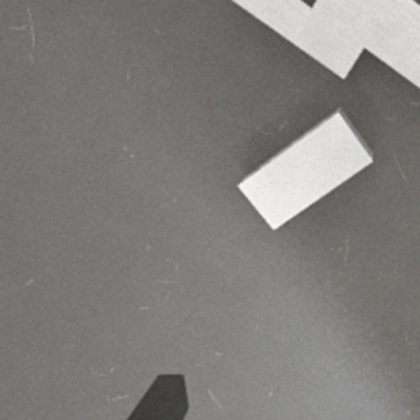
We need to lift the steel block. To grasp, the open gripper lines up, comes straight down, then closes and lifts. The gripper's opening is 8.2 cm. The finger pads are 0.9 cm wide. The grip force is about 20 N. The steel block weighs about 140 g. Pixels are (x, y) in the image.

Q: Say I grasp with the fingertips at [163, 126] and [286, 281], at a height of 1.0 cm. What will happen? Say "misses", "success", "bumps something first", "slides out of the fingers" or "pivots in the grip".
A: misses
